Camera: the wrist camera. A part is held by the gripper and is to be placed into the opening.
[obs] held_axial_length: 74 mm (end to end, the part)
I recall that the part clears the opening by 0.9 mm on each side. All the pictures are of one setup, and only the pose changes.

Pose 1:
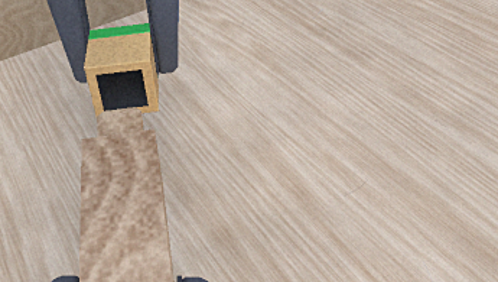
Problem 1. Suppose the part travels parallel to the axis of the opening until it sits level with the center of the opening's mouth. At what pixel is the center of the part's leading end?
(123, 95)
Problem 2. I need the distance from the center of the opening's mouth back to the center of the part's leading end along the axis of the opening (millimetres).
12.7 mm

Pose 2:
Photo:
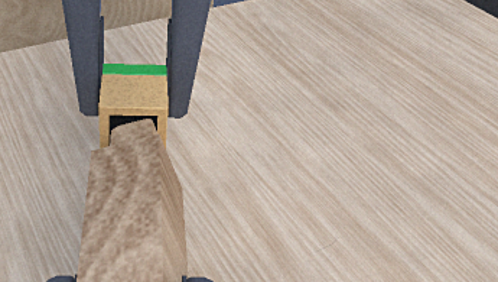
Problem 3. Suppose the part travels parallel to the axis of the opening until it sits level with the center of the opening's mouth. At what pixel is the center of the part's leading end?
(138, 133)
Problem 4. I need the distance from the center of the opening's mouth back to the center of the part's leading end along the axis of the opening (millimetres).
0.1 mm

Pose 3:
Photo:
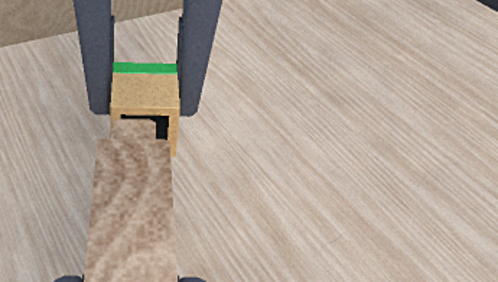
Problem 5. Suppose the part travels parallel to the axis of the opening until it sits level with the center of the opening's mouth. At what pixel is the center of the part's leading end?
(133, 130)
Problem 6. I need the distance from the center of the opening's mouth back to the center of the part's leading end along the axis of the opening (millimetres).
0.2 mm

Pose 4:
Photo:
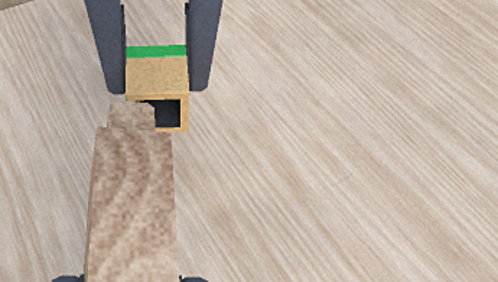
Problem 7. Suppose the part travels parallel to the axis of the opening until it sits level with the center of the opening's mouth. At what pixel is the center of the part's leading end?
(130, 80)
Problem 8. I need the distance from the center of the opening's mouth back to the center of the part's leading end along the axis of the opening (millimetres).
13.5 mm

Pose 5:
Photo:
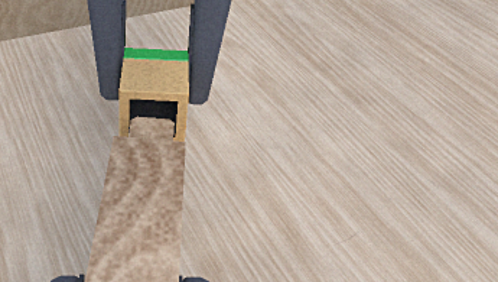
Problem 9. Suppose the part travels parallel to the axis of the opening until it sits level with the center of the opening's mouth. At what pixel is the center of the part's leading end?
(153, 124)
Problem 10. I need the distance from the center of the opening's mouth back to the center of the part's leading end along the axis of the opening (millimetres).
2.4 mm

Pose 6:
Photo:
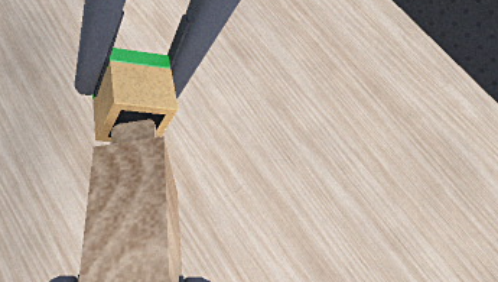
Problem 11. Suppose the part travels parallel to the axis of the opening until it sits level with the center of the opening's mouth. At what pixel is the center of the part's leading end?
(135, 121)
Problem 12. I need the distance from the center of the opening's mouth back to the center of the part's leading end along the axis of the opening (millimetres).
4.4 mm

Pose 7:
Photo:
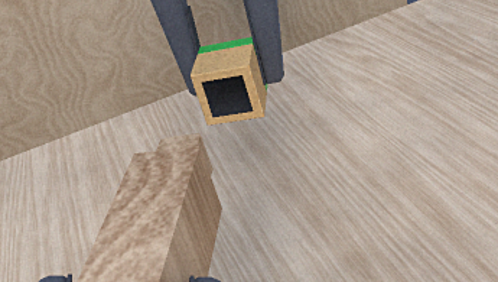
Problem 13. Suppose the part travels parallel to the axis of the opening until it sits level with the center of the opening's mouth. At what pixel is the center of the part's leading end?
(202, 100)
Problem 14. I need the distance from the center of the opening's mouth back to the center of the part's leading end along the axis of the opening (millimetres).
28.4 mm

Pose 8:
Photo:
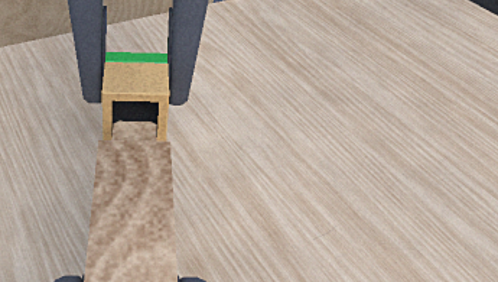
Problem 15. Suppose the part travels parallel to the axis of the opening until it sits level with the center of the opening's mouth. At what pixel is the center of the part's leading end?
(135, 119)
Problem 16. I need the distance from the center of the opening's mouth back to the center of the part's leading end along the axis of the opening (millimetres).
6.7 mm
